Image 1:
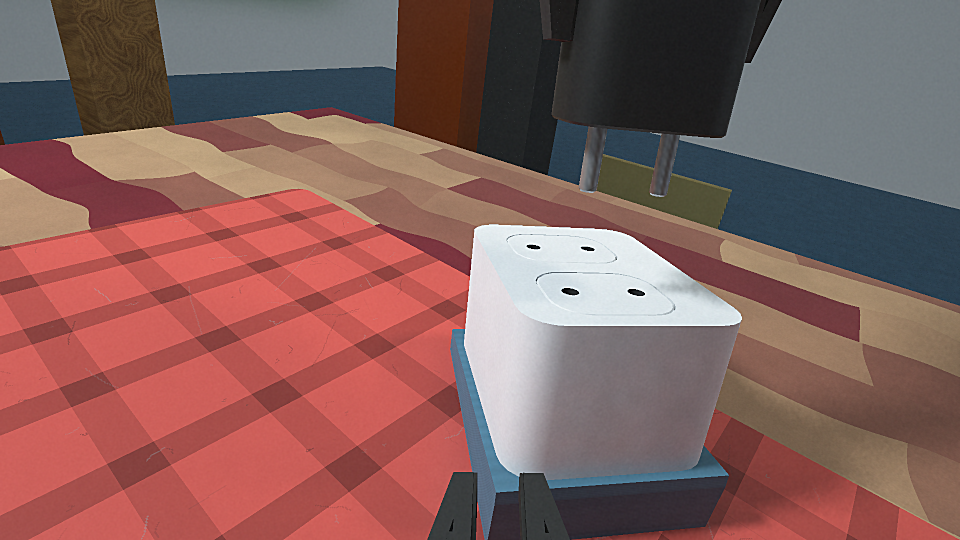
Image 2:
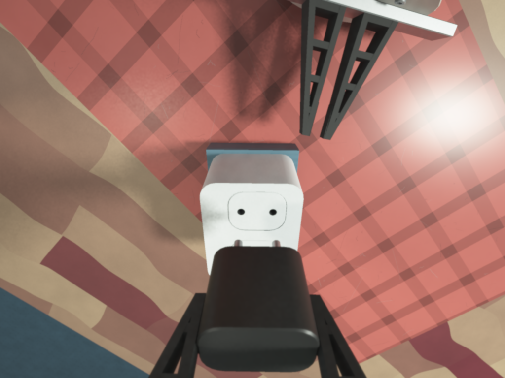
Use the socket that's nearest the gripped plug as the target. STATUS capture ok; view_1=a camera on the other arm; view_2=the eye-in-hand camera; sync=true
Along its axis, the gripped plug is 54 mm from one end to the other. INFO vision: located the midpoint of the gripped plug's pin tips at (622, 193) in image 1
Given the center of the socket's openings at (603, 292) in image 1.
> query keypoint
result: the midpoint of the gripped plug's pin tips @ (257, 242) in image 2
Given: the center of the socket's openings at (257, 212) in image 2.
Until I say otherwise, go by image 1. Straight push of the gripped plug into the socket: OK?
Yes. It's lined up and straight, so push it straight in.

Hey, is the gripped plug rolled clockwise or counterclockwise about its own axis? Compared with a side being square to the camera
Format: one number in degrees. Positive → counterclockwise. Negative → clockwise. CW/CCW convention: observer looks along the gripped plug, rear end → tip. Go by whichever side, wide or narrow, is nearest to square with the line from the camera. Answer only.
27.1
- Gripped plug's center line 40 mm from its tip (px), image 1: (657, 16)
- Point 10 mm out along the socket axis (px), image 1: (610, 256)
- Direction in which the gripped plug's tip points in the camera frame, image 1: [-0.10, 0.93, 0.35]
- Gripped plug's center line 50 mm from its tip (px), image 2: (257, 341)
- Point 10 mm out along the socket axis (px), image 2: (257, 222)
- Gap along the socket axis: 0.0269 m
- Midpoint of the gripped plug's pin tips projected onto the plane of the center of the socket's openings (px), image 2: (257, 212)
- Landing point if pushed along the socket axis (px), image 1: (603, 292)
